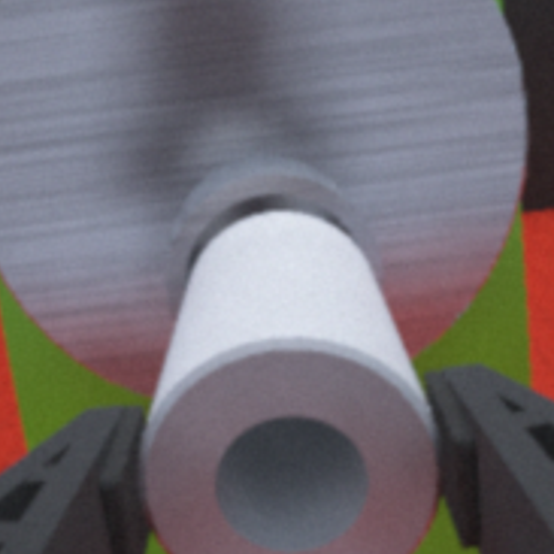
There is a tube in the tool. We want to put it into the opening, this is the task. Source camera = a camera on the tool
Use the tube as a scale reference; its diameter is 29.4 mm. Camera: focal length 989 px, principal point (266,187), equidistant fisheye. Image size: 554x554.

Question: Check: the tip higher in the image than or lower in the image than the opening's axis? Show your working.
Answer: Tip at (281,305), opening at (275,283)
Gap along the axis ≈ 22.0 mm
Pushed straight in, it lands at (273,273)
Its miss has a component of 9.7 px toward the top of the picture
Scale that way ≈ 5.54 px/mm
Offset = 9.7 / 5.54 = 1.8 mm
Answer: Higher
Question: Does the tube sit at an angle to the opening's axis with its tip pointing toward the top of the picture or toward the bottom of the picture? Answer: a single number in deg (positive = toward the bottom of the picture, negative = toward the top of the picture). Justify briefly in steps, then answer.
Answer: Tip at (281,305)
50 mm back along its center line: (289,436)
If it were straight, that would be at (314,426)
The difference has a component of 9.2 px toward the bottom of the picture
At about 8.72 px/mm, that's 9.2 / 8.72 = 1.1 mm
Its tail end leans asin(1.1 / 50) = 1° that way, so its tip points toward the top of the picture
Answer: -1
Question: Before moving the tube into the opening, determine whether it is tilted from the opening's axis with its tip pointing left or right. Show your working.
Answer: Tip at (281,305)
50 mm back along its center line: (289,436)
If it were straight, that would be at (314,426)
The difference has a component of 25.0 px left
At about 9.47 px/mm, that's 25.0 / 9.47 = 2.6 mm
Its tail end leans asin(2.6 / 50) = 3° that way, so its tip points right
Answer: Right
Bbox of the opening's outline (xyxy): [185, 194, 364, 368]
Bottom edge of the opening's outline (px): (275,368)
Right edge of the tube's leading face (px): (376,305)
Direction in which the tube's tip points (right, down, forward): [0.00, -0.16, 0.99]
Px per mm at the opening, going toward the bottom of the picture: 5.5
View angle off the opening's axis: 14°
